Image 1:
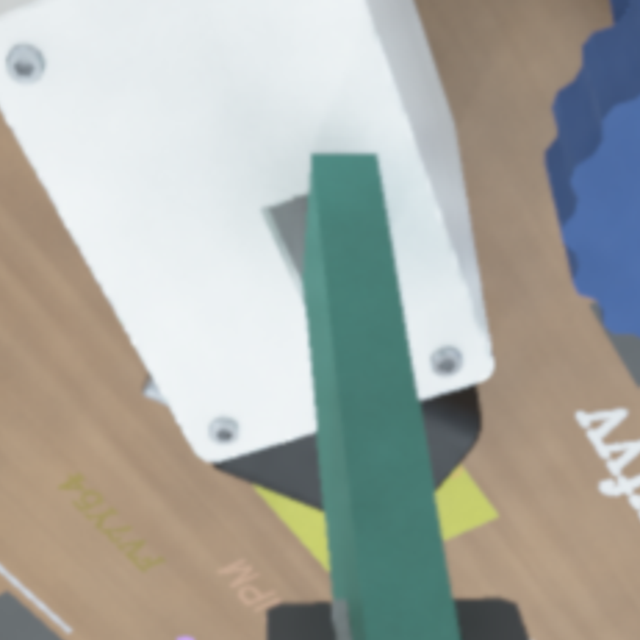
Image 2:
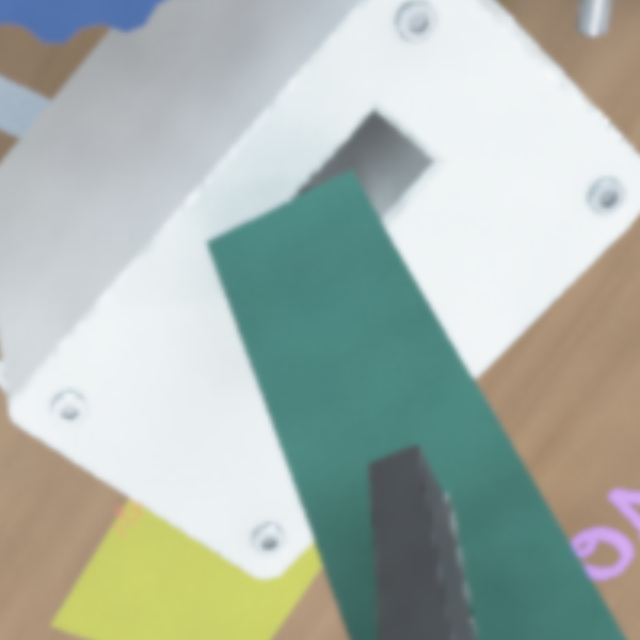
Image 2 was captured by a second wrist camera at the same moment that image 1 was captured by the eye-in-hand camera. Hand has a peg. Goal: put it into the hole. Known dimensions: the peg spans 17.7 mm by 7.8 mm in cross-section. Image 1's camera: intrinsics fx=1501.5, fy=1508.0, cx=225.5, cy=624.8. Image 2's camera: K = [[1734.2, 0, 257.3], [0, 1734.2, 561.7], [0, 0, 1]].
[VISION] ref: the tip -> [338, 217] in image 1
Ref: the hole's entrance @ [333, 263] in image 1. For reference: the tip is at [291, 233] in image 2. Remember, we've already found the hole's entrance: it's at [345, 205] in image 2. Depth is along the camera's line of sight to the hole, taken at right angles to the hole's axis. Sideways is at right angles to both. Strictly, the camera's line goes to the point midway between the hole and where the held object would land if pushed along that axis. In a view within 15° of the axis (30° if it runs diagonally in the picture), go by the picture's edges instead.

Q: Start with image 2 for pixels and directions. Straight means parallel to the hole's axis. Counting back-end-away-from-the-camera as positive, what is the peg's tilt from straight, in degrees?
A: -2 degrees

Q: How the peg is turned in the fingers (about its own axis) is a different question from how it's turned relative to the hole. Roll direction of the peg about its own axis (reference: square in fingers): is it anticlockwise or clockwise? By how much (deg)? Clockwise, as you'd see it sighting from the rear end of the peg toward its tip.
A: clockwise, 2°

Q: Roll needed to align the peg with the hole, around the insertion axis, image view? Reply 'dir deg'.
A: ccw 24

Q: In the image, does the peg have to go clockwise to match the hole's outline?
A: No.

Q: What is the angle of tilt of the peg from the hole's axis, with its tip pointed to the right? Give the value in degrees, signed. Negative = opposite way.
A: 0
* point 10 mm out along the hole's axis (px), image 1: [336, 312]
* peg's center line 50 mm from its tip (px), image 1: [375, 504]
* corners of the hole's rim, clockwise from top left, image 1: [267, 211], [344, 184], [396, 311], [323, 335]
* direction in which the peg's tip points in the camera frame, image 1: [-0.02, -0.74, 0.67]
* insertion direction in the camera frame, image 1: [0.02, -0.74, 0.67]
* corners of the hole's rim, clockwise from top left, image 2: [376, 110], [437, 164], [316, 295], [253, 246]
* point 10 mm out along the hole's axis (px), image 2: [367, 244]
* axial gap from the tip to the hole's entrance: 0.3 mm
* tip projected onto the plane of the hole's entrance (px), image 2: [290, 232]
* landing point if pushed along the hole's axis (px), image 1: [338, 216]

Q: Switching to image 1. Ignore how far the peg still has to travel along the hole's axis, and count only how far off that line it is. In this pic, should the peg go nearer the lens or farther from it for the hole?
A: Farther

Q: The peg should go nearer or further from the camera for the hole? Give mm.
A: Further, 6.6 mm.
